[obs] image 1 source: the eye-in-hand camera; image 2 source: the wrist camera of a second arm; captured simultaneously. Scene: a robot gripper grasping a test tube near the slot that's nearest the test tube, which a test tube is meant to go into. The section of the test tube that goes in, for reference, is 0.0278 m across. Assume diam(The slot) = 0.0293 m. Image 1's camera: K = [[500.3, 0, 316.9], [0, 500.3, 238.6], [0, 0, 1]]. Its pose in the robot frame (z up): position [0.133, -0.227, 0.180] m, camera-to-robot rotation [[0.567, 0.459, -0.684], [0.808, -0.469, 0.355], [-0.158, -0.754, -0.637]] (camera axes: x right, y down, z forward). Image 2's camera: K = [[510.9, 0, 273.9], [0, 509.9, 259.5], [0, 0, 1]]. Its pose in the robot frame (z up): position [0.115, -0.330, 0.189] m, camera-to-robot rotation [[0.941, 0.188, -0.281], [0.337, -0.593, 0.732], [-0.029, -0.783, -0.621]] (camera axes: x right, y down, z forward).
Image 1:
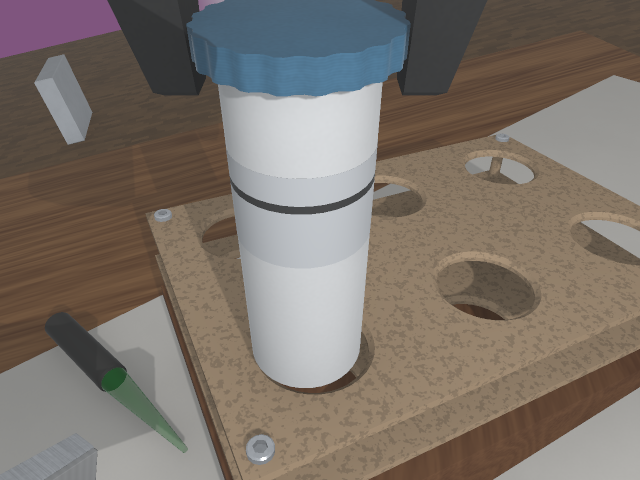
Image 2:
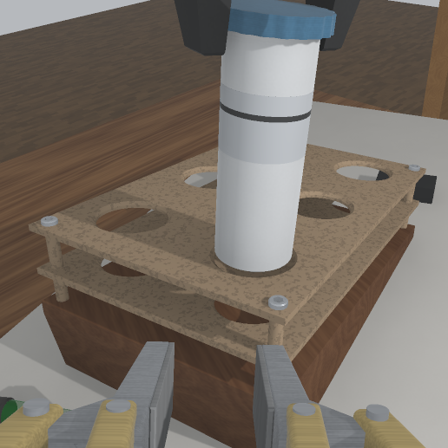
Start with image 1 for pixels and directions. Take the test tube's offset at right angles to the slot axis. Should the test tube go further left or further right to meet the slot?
right
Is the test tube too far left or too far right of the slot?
left
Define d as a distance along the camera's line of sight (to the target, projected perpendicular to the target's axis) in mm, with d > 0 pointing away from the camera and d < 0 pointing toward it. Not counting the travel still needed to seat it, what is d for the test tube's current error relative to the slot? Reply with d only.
-2
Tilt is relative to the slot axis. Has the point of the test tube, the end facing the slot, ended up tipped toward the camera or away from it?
Away from it
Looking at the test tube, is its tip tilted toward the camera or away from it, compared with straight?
away
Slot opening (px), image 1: (314, 344)
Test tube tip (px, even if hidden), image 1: (306, 344)
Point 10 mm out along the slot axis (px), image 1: (314, 317)
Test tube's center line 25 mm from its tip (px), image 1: (304, 274)
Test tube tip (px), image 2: (253, 252)
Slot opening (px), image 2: (253, 254)
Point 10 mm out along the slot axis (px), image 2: (254, 230)
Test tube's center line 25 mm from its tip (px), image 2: (258, 189)
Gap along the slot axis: 3 mm
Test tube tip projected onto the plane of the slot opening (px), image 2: (252, 259)
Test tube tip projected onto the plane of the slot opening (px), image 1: (306, 351)
